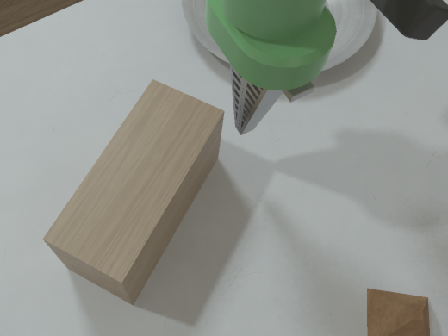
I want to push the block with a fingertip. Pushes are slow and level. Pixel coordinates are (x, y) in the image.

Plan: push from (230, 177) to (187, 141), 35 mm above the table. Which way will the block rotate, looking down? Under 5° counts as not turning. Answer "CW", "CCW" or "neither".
CCW
